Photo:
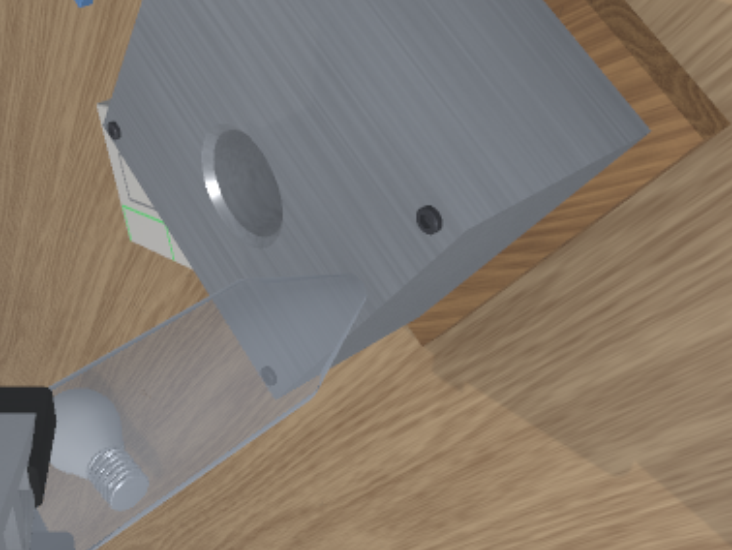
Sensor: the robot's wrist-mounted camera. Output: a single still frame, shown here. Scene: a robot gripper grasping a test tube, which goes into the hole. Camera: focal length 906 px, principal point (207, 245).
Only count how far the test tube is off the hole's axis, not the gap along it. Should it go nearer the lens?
No
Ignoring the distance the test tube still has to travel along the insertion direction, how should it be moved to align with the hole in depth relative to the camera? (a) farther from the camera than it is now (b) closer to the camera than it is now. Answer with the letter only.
a
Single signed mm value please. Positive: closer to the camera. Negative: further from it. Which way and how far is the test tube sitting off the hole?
36.4
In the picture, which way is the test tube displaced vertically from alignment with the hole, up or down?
Down
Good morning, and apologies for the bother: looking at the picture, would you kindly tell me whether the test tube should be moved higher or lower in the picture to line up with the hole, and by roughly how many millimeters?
Higher, by 28.5 mm
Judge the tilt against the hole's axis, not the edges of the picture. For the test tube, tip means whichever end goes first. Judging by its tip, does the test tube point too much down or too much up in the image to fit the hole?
up
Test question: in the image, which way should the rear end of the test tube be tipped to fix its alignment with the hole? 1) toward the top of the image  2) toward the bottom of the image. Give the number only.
1
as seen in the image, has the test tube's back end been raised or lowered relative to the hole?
it's been lowered.
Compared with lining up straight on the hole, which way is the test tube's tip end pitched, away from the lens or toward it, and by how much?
Away from the lens, 4°
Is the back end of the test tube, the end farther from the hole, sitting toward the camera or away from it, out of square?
Toward the camera
